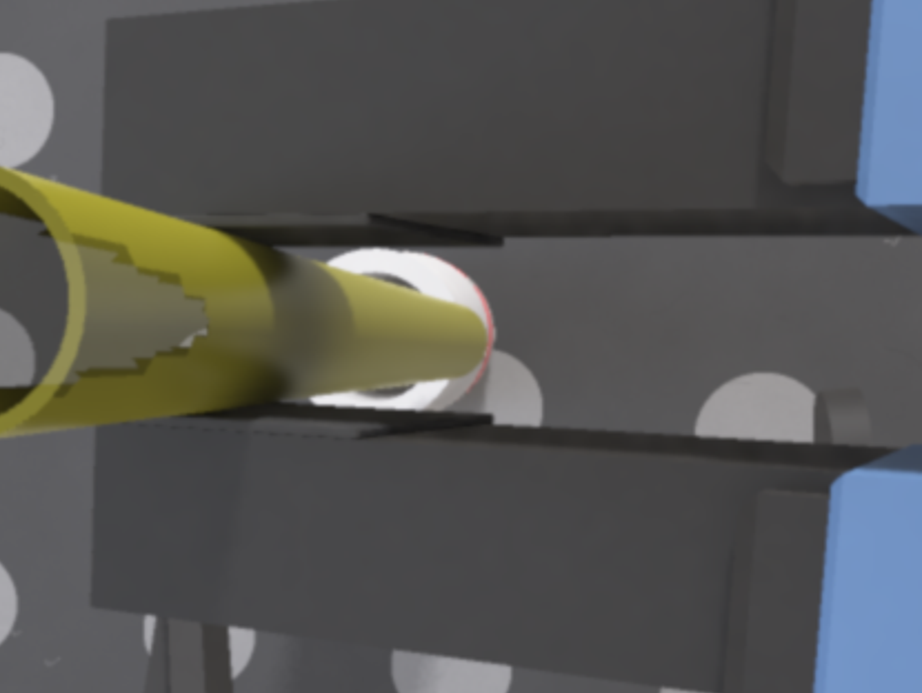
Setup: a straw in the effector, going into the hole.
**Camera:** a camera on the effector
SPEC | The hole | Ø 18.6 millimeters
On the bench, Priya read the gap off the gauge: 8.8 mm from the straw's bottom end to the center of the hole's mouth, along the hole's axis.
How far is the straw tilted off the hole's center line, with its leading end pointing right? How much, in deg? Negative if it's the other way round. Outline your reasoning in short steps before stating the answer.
Leading end at (448, 341)
50 mm back along its center line: (398, 337)
If it were straight, that would be at (419, 343)
The difference has a component of 21.8 px left
At about 9.53 px/mm, that's 21.8 / 9.53 = 2.3 mm
Its tail end leans asin(2.3 / 50) = 3° that way, so its leading end points right
Answer: 3
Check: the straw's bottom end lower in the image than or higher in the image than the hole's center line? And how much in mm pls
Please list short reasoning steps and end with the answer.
Leading end at (448, 341), hole at (372, 337)
Gap along the axis ≈ 8.8 mm
Pushed straight in, it lands at (452, 340)
Its miss has a component of 3.5 px down in the image
Scale that way ≈ 7.09 px/mm
Offset = 3.5 / 7.09 = 0.5 mm
Answer: Lower, 0.5 mm
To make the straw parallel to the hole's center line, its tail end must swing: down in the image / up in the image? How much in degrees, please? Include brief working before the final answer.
Leading end at (448, 341)
50 mm back along its center line: (398, 337)
If it were straight, that would be at (419, 343)
The difference has a component of 6.5 px up in the image
At about 9.48 px/mm, that's 6.5 / 9.48 = 0.7 mm
Its tail end leans asin(0.7 / 50) = 1° that way, so its leading end points down in the image
Answer: Down, 1°
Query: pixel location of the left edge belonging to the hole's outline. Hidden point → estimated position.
(307, 337)
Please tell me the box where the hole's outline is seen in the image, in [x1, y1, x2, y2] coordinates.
[307, 271, 438, 402]
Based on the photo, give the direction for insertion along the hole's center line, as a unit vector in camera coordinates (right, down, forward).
[0.26, -0.11, 0.96]
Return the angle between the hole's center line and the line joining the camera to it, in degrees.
6°
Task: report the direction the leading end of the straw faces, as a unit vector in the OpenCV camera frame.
[0.30, -0.10, 0.95]
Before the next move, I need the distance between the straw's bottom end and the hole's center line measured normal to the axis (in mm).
11.3 mm
